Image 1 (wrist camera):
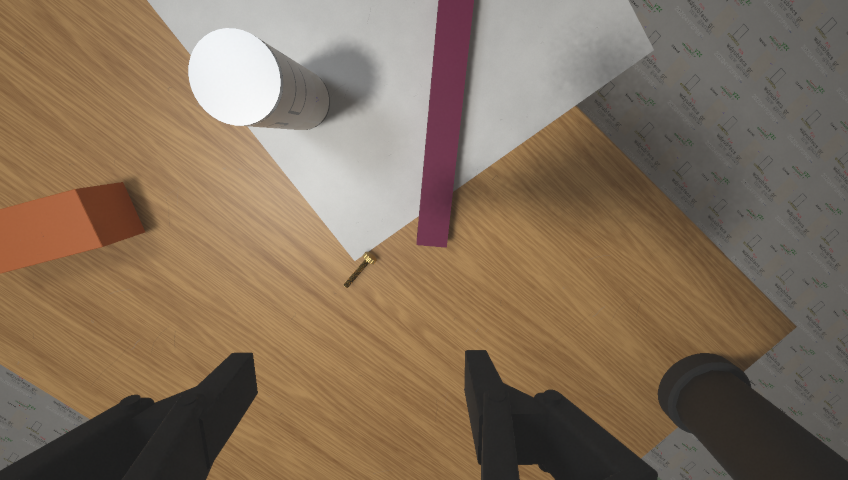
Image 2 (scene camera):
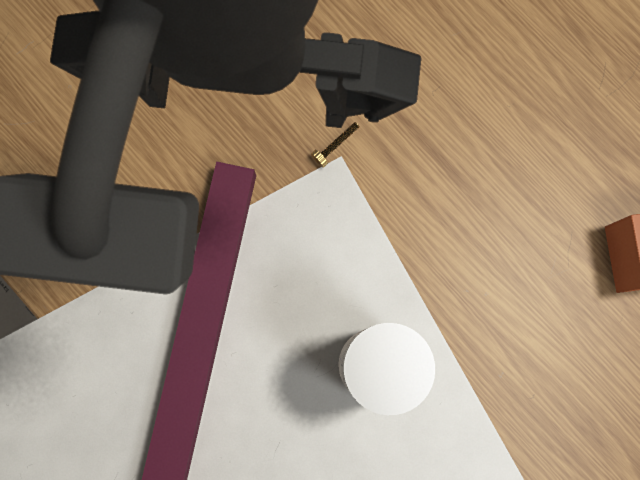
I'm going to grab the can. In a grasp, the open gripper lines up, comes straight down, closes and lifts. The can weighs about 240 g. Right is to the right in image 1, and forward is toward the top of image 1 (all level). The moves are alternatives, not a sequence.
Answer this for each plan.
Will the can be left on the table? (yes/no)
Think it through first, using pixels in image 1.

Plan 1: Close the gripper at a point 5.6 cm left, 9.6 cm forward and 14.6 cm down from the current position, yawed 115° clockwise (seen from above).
Open fingertips: (280, 160) and (320, 54)
Their height above the table: 11.4 cm
Way in: clear.
The fingers overlap it by 2.0 cm from their tips.
They meet a corner or a slope.
That's too steep for friction to hold.
Answer: yes

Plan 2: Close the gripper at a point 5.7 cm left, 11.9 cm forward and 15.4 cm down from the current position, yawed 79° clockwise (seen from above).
Open fingertips: (282, 12) and (313, 129)
Their height above the table: 10.6 cm
Way in: clear.
The fingers overlap it by 2.8 cm from their tips.
They meet a corner or a slope.
That's too steep for friction to hold.
Answer: yes

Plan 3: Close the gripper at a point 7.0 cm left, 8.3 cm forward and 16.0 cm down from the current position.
Open fingertips: (233, 132) and (339, 131)
Their height above the table: 10.0 cm
Way in: clear.
The fingers overlap it by 3.4 cm from their tips.
They only catch its edge, so the first finger pushes it aside.
Answer: yes

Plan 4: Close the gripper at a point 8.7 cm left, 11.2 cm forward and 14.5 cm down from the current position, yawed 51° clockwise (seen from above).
Open fingertips: (204, 34) and (287, 129)
Their height above the table: 11.5 cm
Way in: clear.
The fingers overlap it by 1.9 cm from their tips.
Width at the pads: 5.2 cm
Once gripped, the pads press on it head-on.
Weight: about 240 g
Center of mass: (275, 91), 0.1 cm horizontally from the middle of where it's gripped
The pads can hold that.
Answer: no

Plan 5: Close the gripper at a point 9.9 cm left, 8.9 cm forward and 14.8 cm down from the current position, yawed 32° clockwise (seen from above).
Open fingertips: (181, 89) and (283, 150)
Their height above the table: 11.3 cm
Way in: clear.
The fingers overlap it by 2.1 cm from their tips.
They meet a corner or a slope.
That's too steep for friction to hold.
Answer: yes

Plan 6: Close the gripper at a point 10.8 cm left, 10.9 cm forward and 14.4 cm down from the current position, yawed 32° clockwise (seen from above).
Open fingertips: (159, 54) and (265, 119)
Their height above the table: 11.7 cm
Way in: a finger hits the can at (269, 112).
Answer: yes

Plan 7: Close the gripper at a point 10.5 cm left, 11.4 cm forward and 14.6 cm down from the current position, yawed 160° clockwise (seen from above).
Open fingertips: (168, 101) and (271, 58)
Their height above the table: 11.4 cm
Way in: a finger hits the can at (253, 37).
Answer: yes
